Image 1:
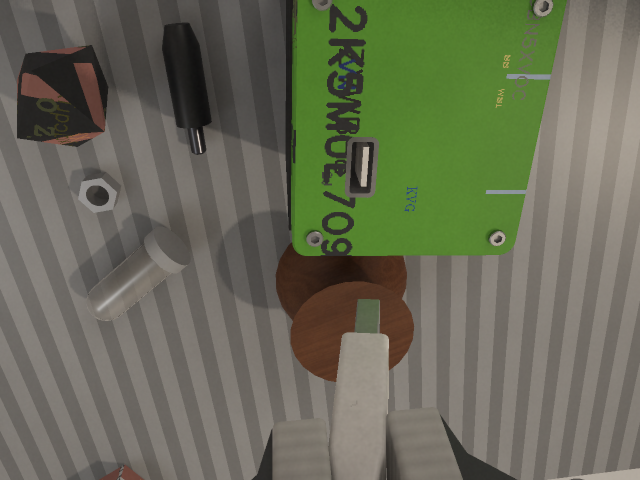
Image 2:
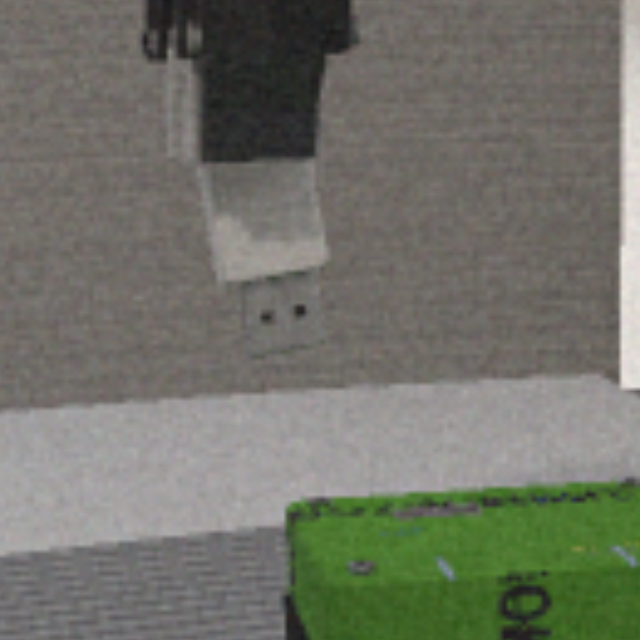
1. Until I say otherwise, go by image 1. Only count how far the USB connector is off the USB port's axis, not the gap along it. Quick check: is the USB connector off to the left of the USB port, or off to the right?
It's off to the left.
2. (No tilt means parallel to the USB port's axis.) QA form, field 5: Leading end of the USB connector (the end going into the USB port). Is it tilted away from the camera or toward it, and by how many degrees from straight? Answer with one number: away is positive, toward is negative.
-4°
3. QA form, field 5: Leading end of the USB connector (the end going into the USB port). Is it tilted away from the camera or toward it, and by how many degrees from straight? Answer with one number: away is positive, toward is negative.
-4°
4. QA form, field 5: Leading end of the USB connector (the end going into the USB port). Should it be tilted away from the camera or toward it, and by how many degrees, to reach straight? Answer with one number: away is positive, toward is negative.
4°
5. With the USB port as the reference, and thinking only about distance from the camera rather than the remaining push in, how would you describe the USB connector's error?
Further from the camera than the target
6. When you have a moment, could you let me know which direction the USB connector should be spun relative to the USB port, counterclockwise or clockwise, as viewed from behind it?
Clockwise
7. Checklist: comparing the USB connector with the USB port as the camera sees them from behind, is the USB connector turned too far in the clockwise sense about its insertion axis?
No
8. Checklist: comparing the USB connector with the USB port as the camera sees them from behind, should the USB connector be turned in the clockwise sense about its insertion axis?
Yes
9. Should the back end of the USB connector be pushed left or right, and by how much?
Right, 13°
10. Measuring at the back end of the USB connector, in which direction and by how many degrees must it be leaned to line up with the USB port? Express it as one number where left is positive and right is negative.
-13°
